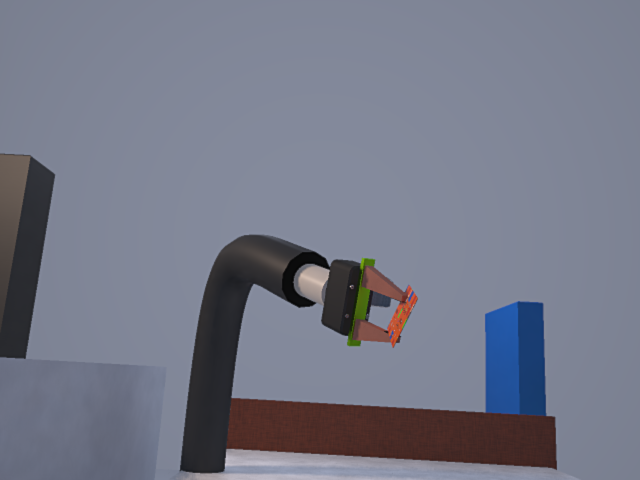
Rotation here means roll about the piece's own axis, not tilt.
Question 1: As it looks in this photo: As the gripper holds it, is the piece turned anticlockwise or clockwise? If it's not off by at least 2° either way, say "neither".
Clockwise
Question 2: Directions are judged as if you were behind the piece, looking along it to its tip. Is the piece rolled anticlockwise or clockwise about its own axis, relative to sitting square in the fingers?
Anticlockwise
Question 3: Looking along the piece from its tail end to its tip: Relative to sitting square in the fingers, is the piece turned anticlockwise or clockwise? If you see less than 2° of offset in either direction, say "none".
Anticlockwise
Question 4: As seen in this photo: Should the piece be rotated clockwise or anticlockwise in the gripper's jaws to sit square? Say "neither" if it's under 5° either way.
Anticlockwise
